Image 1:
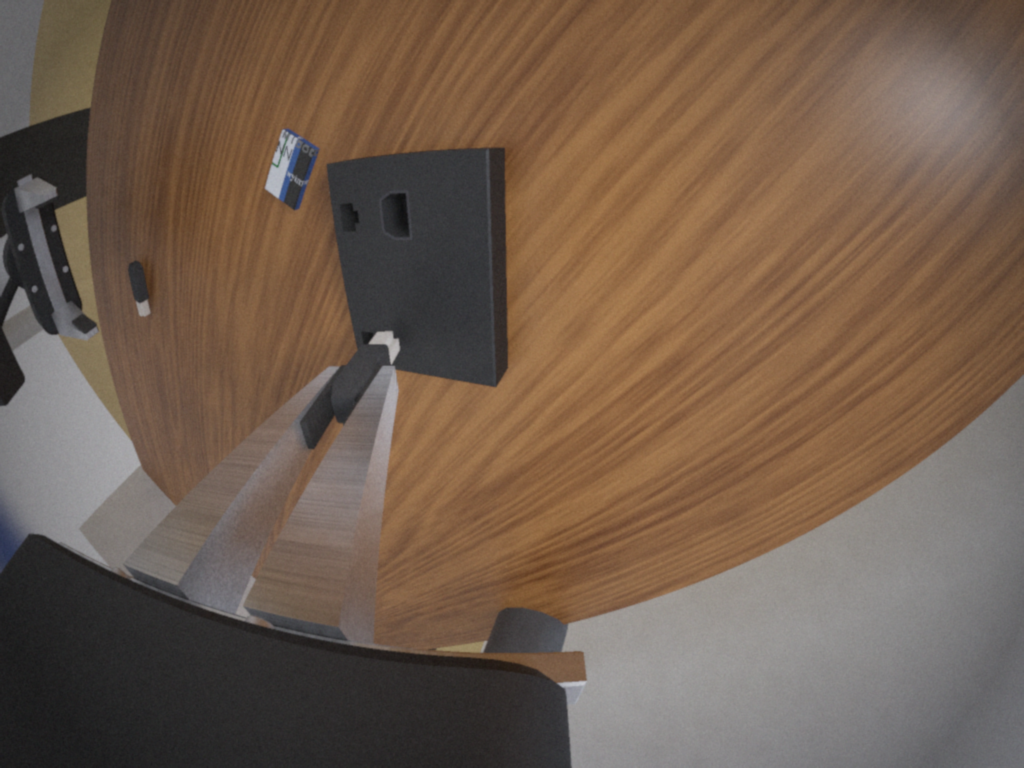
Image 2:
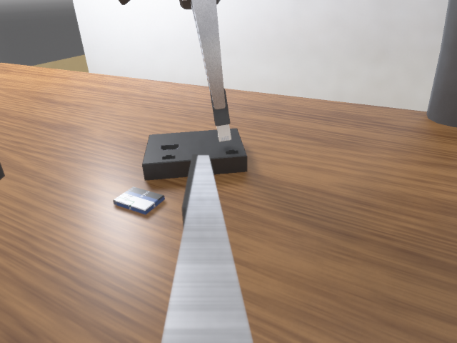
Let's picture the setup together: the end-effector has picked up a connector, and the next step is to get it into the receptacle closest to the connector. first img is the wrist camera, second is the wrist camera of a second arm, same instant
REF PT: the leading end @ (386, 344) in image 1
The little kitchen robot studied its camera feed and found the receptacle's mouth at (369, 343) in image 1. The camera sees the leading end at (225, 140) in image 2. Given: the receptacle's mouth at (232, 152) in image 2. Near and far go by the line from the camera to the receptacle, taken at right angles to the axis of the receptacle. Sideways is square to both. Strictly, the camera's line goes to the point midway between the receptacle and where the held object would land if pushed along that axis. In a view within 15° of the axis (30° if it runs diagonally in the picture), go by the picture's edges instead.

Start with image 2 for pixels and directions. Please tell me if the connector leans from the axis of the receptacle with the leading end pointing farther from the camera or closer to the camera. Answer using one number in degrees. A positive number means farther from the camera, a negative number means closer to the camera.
-17.2
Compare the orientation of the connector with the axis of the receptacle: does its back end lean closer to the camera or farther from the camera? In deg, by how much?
Farther, 17.2 degrees
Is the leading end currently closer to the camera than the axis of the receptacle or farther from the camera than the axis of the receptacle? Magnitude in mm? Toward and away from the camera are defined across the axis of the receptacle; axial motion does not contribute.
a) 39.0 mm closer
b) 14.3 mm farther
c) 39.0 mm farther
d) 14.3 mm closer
b
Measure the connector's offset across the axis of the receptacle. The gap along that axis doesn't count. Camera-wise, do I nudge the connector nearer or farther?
nearer
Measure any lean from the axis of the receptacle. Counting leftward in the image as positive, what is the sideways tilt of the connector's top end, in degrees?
6.2°
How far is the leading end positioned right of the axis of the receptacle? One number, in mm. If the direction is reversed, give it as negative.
-6.1
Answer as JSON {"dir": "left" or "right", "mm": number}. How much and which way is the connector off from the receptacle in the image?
{"dir": "left", "mm": 6.1}
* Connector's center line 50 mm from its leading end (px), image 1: (346, 408)
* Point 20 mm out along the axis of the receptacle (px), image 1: (343, 365)
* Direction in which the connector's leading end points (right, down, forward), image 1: [0.00, -0.49, 0.87]
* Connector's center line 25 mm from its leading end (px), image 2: (221, 114)
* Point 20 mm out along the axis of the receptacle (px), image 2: (231, 132)
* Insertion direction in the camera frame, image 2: [0.04, 0.88, 0.47]
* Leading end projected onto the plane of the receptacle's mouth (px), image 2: (225, 146)
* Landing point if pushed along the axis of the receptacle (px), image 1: (394, 337)
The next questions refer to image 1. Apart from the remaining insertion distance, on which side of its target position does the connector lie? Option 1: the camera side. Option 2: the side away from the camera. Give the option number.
1
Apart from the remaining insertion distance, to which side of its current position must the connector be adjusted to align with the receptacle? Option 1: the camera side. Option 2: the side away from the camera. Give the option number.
2
